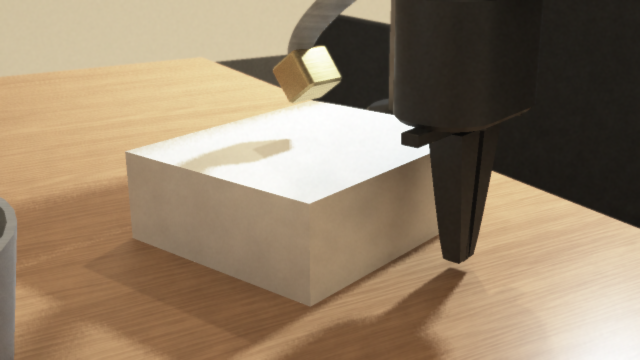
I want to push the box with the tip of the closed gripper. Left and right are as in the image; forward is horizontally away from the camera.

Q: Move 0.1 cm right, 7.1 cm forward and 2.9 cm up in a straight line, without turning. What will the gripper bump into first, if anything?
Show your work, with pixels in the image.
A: Path of the gripper's tip: [458, 258] to [442, 161]
Height above the table: 0.6 cm to 3.5 cm
After 4.3 cm, a finger hits the box at [428, 153].
Answer: The box
